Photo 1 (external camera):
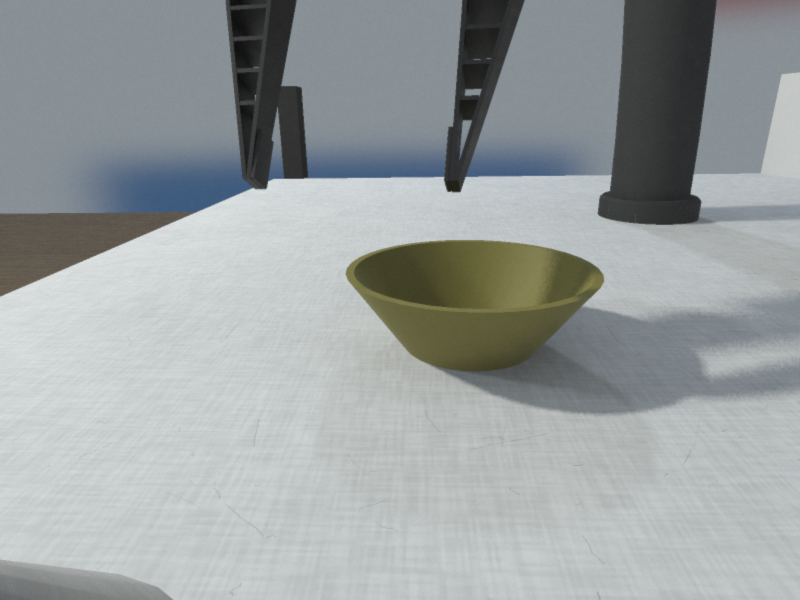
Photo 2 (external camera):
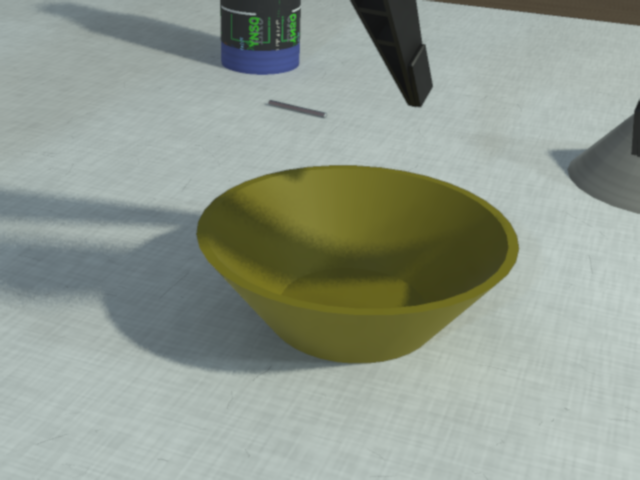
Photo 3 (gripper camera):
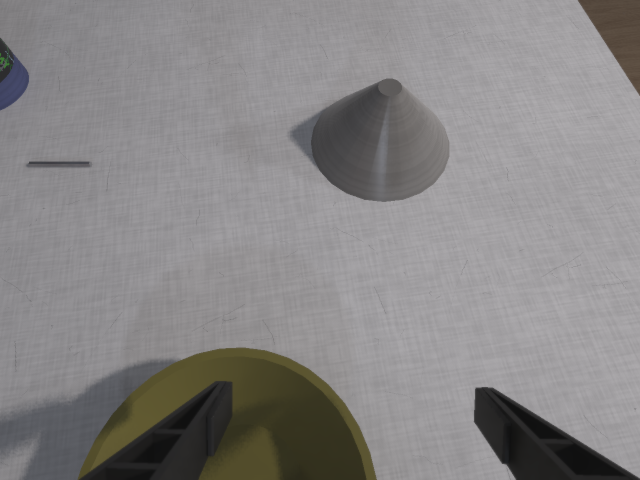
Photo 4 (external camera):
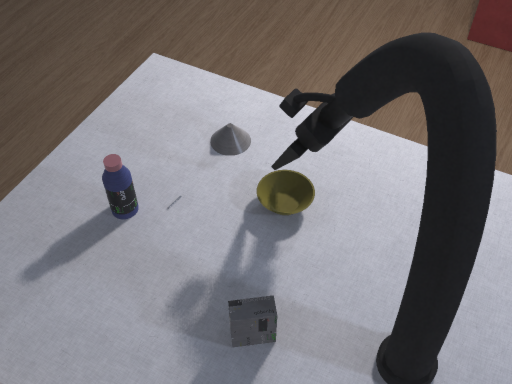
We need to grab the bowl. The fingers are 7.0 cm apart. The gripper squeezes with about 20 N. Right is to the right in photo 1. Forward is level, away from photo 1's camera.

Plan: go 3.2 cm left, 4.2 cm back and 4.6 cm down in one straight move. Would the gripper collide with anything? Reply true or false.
false
